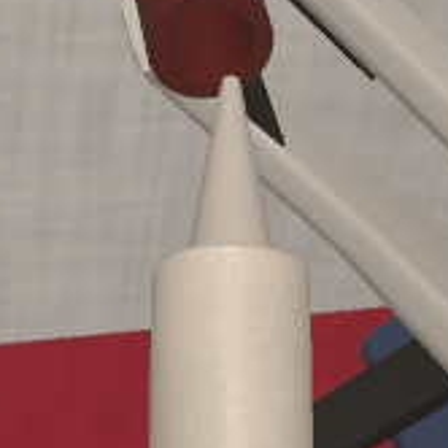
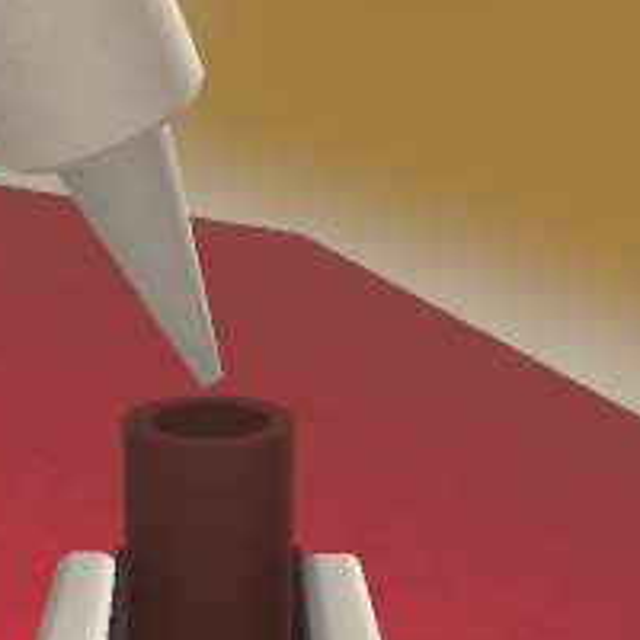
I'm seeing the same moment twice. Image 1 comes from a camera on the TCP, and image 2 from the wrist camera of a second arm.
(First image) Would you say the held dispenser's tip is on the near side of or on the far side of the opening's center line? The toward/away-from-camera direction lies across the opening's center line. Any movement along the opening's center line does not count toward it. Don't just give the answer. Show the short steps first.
The first image: tip at [230, 80], opening at [210, 46]
The second image: tip at [210, 379], opening at [209, 419]
Let g be the gap along the axis, d the offset away from the first image's camera, and s the offset to the right in the first image
s ≈ 1.4 mm
In the first image it looks 4.8 mm out along the axis: 0.6 g + 0.8 d = 4.8
In the second image it looks 3.8 mm out along the axis: 0.96 g - 0.26 d - 0.13 s = 3.8
Solving: g = 4.8 mm, d = 2.4 mm
So: far side
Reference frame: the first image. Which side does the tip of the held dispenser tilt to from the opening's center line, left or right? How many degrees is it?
right, 13°
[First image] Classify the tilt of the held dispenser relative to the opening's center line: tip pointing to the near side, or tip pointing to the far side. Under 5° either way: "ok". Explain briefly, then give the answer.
If it were straight, the held dispenser would be seen about 38° from end-on
It's seen about 59° from end-on
Its tail end leans 59 - 38 = 21° to the far side, so its tip points to the near side
So: near side
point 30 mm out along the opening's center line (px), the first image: [249, 198]
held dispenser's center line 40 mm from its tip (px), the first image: [230, 370]
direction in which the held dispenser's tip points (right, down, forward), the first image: [0.00, -0.96, 0.29]
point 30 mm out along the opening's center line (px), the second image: [209, 105]
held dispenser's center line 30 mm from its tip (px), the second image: [88, 91]
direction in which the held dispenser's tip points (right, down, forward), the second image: [0.36, 0.81, 0.46]
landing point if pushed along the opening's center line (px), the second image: [210, 428]
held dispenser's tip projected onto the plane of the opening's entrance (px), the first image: [224, 58]
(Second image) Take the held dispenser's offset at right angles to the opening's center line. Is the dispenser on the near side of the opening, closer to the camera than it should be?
Yes
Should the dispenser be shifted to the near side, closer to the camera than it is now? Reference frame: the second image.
No
